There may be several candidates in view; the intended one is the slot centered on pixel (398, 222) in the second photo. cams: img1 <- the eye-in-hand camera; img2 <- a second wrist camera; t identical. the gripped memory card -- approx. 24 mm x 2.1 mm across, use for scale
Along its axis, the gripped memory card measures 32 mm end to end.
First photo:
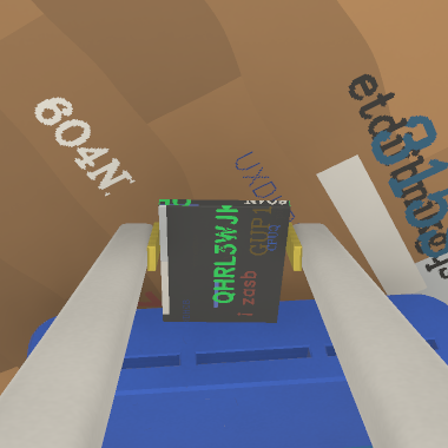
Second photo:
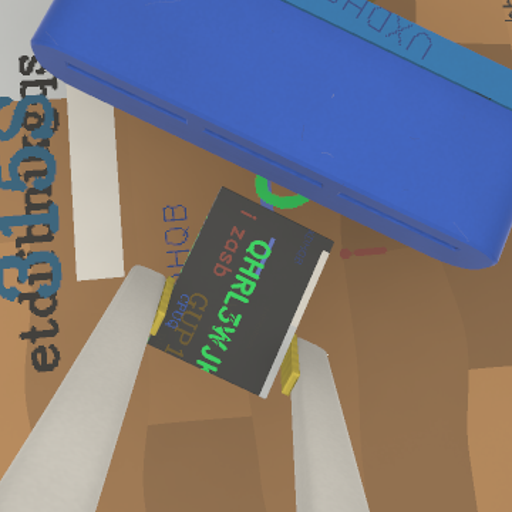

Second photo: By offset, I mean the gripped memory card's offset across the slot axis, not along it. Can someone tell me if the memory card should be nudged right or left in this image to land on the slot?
It should be nudged right.
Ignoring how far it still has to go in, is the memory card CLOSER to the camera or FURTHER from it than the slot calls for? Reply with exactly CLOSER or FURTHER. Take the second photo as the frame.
FURTHER
